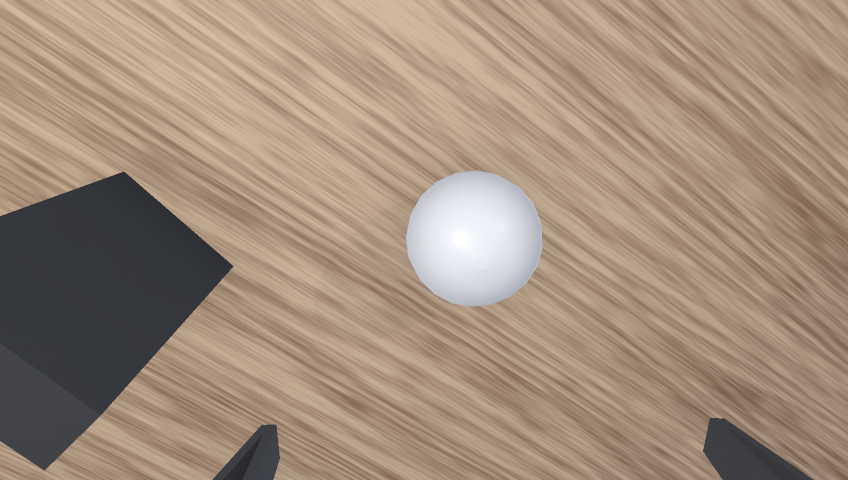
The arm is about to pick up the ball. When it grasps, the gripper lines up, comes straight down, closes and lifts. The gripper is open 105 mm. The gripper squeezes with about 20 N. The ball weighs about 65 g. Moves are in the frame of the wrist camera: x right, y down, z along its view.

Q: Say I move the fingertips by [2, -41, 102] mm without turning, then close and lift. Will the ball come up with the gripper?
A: Yes.

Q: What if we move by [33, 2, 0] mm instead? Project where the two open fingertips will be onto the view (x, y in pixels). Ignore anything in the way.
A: [414, 449] and [839, 442]
